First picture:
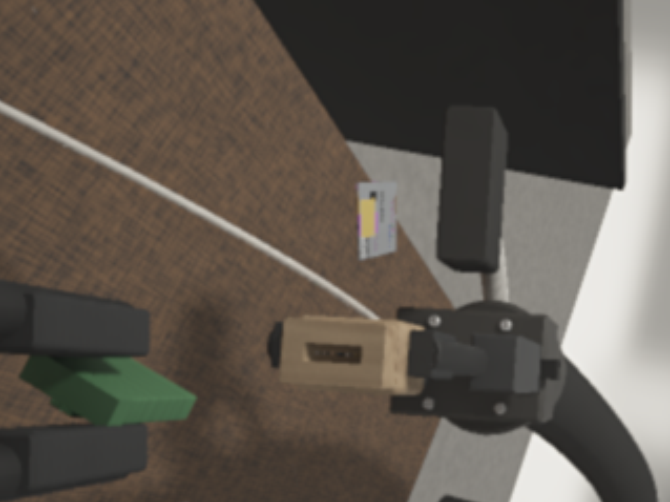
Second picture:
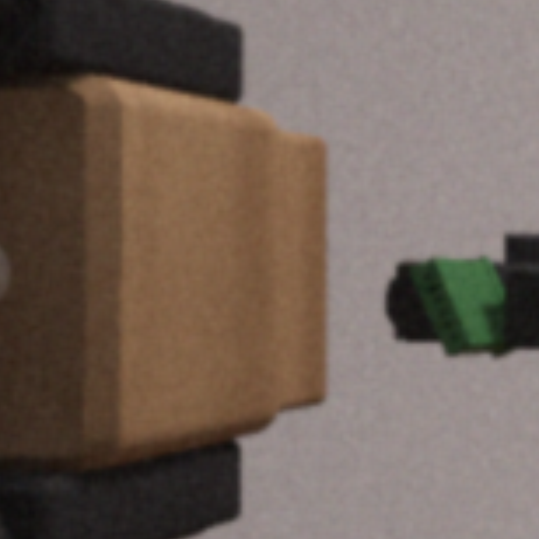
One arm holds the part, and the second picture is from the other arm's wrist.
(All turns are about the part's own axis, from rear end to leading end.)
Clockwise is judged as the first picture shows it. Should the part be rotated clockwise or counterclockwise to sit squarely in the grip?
Counterclockwise

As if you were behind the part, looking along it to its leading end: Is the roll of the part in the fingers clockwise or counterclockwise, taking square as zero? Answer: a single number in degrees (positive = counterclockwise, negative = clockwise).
-28

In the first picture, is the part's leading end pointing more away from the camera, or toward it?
Away

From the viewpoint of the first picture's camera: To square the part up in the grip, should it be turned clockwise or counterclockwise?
Counterclockwise
